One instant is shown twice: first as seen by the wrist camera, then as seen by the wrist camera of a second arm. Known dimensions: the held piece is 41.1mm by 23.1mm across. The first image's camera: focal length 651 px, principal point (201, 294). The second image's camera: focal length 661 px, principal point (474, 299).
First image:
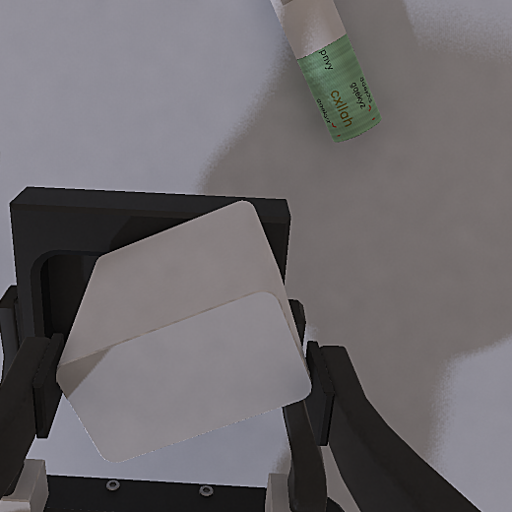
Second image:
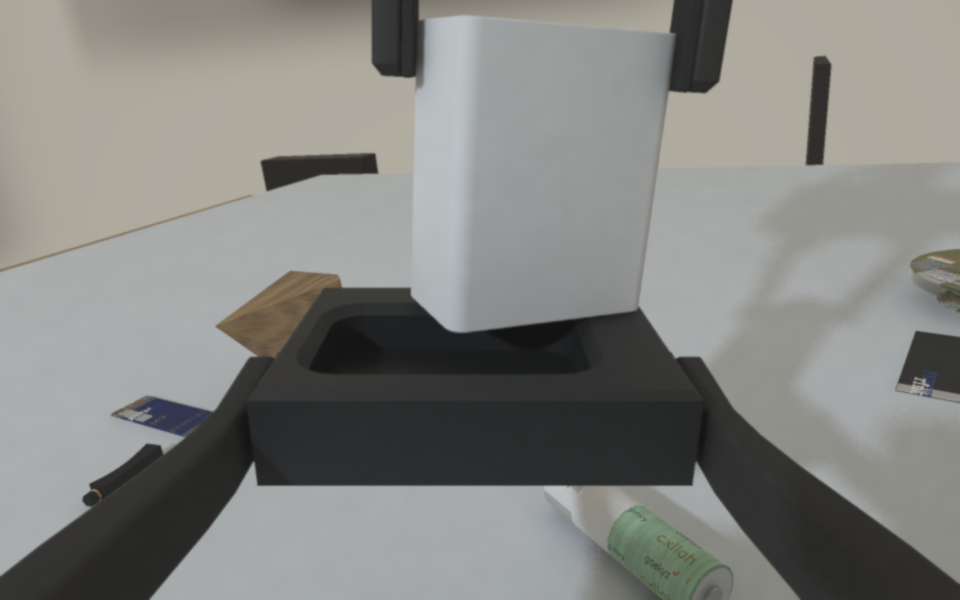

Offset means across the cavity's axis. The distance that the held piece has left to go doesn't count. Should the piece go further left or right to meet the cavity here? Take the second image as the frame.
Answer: left
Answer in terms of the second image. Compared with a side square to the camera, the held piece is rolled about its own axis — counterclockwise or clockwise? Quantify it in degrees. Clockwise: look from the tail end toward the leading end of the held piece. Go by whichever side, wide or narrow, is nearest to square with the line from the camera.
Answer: 30.3° counterclockwise
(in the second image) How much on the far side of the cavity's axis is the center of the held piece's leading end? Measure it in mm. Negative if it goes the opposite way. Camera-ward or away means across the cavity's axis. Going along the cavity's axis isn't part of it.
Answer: 13.8
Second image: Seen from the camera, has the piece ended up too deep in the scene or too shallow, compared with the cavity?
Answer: Too deep
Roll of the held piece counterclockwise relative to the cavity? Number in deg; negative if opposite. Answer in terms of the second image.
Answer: 24.7
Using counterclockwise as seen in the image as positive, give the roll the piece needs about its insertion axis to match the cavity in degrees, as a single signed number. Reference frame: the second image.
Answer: -24.7
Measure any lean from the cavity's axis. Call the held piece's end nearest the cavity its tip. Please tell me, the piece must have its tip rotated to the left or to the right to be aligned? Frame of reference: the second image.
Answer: To the right.
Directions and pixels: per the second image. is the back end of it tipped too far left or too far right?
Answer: right
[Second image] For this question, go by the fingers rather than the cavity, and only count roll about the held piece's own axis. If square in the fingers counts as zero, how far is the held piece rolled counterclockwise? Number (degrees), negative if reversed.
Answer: 24.7
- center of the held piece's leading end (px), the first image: (188, 270)
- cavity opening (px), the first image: (132, 313)
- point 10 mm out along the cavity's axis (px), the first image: (126, 332)
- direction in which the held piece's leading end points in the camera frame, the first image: [-0.01, -0.42, 0.91]
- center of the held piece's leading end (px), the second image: (524, 301)
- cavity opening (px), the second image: (451, 333)
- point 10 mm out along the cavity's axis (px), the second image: (450, 280)
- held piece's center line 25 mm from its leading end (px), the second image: (534, 174)
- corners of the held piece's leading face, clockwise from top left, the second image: (406, 292), (579, 276), (644, 310), (451, 335)
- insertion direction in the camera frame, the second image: [0.00, 0.94, 0.33]
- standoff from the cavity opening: 1.3 mm
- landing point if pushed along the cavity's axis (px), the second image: (524, 307)
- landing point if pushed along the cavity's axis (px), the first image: (188, 267)
